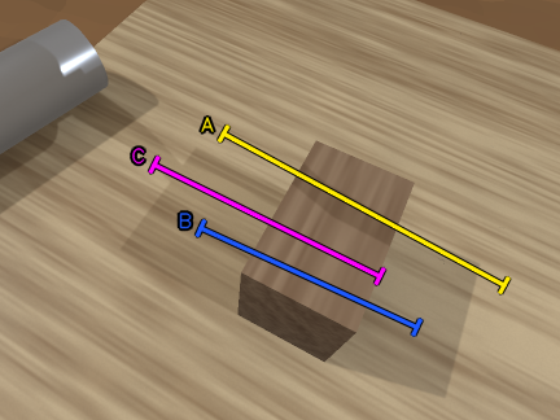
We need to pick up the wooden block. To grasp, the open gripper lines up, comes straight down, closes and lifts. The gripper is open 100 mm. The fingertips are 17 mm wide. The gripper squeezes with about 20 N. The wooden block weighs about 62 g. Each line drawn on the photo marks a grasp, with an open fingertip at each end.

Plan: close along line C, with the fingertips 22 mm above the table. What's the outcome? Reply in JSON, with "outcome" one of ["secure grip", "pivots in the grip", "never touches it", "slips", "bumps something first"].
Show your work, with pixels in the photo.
Open fingertips: (154, 164) and (379, 276)
Way in: clear.
The fingers overlap it by 25 mm from their tips.
Width at the pads: 37 mm
Once gripped, the pads press on it head-on.
Weight: about 62 g
Center of mass: (320, 253), 3 mm horizontally from the middle of where it's gripped
The pads can hold that.
Answer: {"outcome": "secure grip"}
